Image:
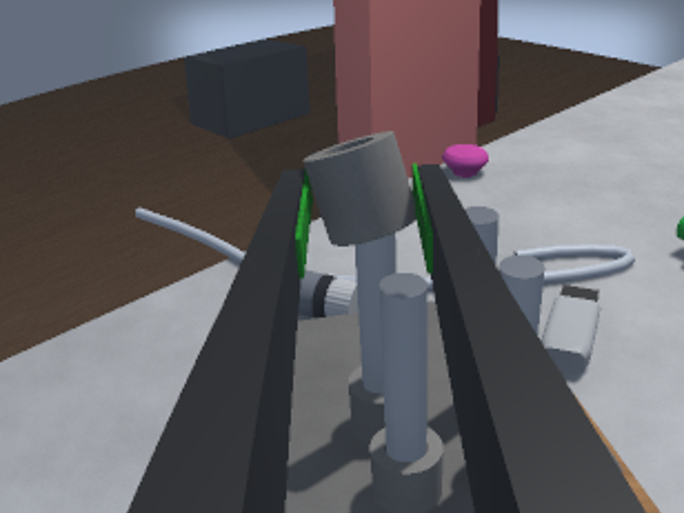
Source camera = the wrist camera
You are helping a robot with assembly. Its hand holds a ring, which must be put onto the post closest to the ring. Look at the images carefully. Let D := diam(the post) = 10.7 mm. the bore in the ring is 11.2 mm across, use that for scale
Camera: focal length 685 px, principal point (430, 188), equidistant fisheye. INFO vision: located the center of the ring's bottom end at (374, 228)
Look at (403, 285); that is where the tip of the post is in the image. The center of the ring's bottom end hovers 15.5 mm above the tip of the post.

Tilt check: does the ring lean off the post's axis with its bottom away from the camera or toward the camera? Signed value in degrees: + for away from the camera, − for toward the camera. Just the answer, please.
-13
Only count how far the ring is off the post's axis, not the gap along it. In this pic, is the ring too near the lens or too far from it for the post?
Too near
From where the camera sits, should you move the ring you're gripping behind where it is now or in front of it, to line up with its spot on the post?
Behind
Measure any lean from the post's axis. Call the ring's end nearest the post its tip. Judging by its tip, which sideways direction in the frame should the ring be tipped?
Left
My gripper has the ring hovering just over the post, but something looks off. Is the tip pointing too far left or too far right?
Too far right.
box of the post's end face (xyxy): [379, 272, 427, 298]
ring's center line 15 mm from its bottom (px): (352, 160)
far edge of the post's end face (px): (402, 272)
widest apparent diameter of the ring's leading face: 92 px
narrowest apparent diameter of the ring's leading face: 21 px
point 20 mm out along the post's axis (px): (402, 203)
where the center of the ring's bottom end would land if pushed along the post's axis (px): (376, 292)
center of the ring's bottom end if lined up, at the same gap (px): (402, 222)
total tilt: 20°
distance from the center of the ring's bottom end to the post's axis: 6.4 mm
